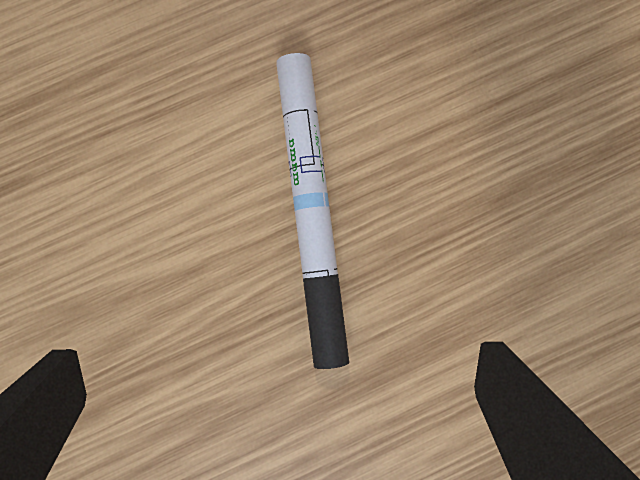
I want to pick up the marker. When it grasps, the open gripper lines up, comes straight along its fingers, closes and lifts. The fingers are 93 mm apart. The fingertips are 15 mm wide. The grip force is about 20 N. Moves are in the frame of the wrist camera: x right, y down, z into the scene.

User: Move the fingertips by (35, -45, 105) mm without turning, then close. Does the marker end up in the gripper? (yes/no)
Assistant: yes

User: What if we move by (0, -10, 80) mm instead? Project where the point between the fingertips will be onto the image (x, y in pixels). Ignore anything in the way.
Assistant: (298, 289)

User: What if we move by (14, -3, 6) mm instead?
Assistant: (342, 349)

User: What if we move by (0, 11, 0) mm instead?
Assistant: (282, 415)

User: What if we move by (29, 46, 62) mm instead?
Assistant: (375, 449)

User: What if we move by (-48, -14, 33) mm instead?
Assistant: (132, 294)

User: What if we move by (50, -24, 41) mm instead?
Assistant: (448, 261)

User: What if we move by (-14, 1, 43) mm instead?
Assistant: (249, 334)
